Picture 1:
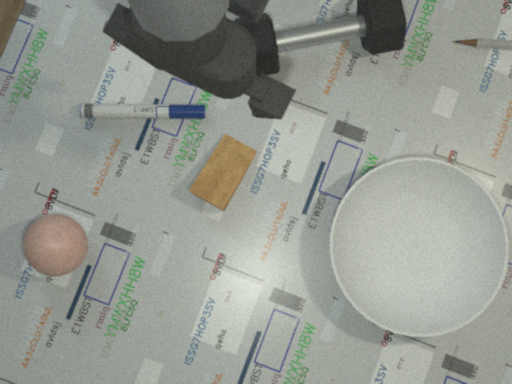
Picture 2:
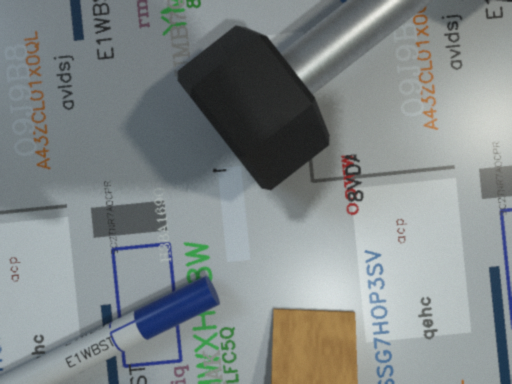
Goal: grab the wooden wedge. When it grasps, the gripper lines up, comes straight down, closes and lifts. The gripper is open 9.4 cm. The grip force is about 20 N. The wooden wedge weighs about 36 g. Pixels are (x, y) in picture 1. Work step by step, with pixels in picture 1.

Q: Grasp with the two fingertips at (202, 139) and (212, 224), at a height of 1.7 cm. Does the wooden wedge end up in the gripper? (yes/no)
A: Way in: clear.
The fingers overlap it by 1.6 cm from their tips.
They meet a corner or a slope.
That's too steep for friction to hold.
Answer: no
